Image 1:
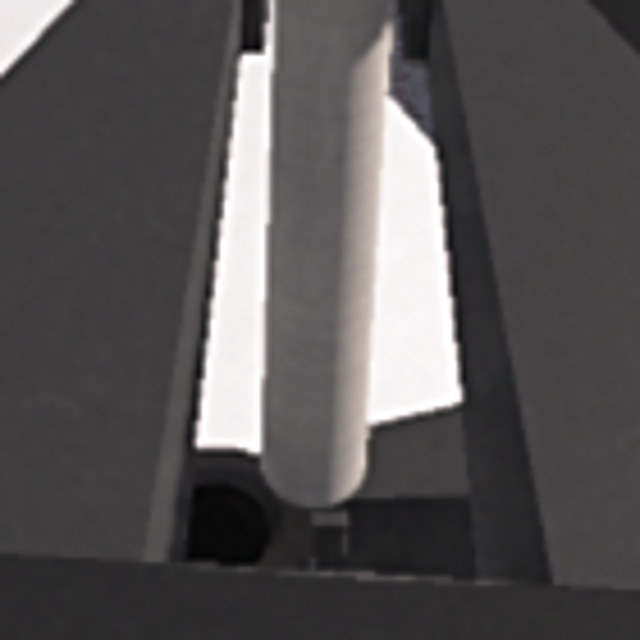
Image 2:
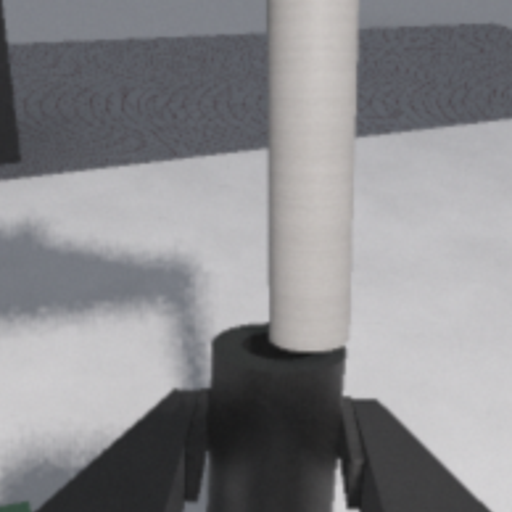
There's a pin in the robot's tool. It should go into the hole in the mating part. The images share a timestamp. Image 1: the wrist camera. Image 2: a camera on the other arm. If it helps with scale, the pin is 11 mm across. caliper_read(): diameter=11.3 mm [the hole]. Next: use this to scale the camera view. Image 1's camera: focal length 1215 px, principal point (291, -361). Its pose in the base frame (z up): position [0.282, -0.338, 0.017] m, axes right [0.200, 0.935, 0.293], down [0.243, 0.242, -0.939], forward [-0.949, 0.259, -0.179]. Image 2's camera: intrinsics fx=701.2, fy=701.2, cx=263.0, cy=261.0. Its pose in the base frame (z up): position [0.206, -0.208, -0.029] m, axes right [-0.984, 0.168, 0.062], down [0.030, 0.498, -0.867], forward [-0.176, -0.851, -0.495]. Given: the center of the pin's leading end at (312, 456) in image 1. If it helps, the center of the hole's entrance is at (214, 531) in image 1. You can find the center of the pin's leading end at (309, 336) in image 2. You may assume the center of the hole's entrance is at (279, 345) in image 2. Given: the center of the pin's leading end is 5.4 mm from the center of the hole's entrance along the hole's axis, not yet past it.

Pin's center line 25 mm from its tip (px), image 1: (321, 256)
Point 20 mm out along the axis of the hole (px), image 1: (218, 363)
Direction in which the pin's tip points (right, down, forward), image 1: [-0.03, 0.96, 0.26]
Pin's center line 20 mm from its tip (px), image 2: (310, 190)
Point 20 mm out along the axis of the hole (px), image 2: (286, 215)
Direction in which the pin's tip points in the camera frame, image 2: [0.01, 0.97, 0.25]
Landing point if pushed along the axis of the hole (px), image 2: (306, 373)
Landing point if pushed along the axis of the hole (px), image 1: (310, 500)

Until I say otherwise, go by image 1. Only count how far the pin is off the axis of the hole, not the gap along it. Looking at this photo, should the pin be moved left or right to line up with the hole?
It should be moved left.

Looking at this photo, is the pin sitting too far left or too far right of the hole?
It's sitting too far right.

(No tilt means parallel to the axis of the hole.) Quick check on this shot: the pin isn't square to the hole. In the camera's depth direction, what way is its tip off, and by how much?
Away from the camera, 3.1°

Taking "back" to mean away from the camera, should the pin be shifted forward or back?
forward

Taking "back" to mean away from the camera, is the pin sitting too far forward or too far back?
too far back

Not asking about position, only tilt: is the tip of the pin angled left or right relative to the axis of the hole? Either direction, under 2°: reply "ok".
ok

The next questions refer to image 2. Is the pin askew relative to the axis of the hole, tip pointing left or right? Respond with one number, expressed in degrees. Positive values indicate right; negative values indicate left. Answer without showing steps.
3.1

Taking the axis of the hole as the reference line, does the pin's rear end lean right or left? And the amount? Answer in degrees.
3.1° left
